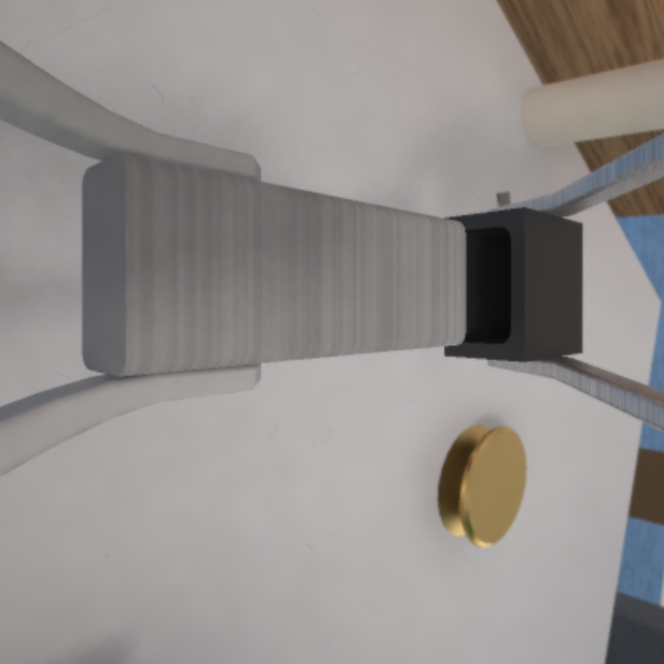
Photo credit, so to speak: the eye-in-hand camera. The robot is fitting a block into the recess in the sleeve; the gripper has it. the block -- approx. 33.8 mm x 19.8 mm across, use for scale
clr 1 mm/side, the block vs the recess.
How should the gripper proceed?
It's lined up and straight, so push it straight in.
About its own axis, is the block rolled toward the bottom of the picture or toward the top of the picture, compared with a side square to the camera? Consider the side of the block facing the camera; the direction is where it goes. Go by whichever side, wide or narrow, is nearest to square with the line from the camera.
up
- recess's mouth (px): x=482, y=285
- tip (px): x=438, y=283
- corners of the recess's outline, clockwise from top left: x=455, y=231, x=511, y=225, x=511, y=344, x=455, y=341
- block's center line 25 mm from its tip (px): x=368, y=280
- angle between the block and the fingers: 0°
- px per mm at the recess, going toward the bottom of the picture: 3.2
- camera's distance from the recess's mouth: 16.2 cm
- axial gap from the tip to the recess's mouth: 20.0 mm
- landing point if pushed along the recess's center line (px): x=482, y=285
